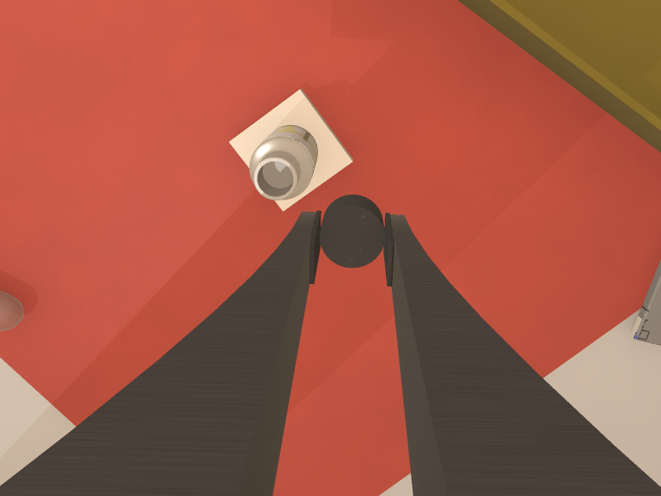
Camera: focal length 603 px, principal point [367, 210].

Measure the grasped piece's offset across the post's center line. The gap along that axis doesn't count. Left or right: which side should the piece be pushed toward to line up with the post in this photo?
left
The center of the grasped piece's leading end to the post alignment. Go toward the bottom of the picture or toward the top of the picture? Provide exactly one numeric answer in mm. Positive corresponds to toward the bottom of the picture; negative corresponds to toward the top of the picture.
-11
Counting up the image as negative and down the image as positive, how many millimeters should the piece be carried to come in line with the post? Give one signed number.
-11 mm
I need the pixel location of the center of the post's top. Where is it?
[275, 179]
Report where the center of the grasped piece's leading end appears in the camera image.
[352, 223]
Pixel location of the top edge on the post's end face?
[274, 157]
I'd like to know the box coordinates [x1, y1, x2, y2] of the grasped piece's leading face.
[322, 194, 383, 252]
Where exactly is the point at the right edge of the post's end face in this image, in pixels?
[297, 178]
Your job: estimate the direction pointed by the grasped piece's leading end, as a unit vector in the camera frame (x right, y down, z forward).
[-0.01, -0.26, 0.96]
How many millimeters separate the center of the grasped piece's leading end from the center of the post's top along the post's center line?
Hard to tell from nearly end-on: about 1 to 19 mm. A look from the side would help.
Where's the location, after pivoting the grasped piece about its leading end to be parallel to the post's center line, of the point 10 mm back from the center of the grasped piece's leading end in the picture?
[353, 234]
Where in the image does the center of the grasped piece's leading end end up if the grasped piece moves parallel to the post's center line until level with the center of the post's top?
[352, 217]
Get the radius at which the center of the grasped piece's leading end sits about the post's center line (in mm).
24
